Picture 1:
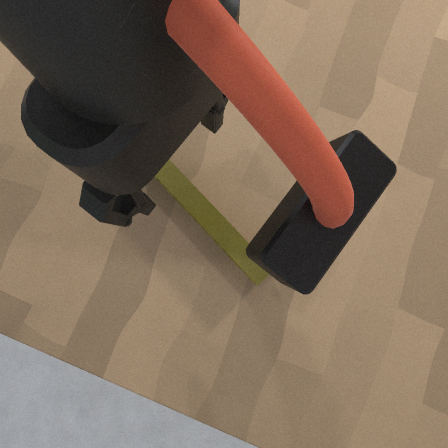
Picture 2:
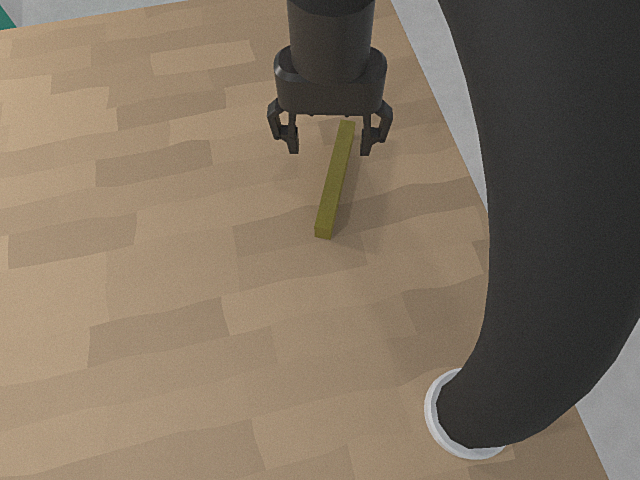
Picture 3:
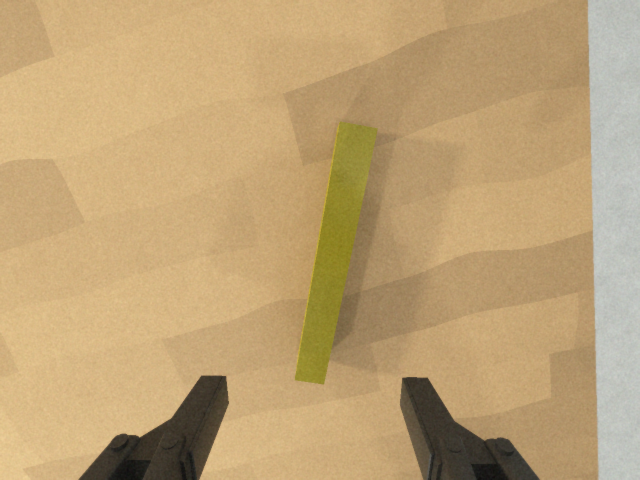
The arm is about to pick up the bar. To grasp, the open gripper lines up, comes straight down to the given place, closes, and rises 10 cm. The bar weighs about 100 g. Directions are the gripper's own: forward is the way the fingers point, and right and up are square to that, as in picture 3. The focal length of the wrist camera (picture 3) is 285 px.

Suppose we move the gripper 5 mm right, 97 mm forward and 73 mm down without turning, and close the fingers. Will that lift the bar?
No

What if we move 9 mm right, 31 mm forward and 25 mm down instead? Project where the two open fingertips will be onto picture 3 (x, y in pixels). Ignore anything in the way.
(266, 383) and (398, 384)

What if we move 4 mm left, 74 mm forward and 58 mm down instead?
(262, 375) and (360, 376)
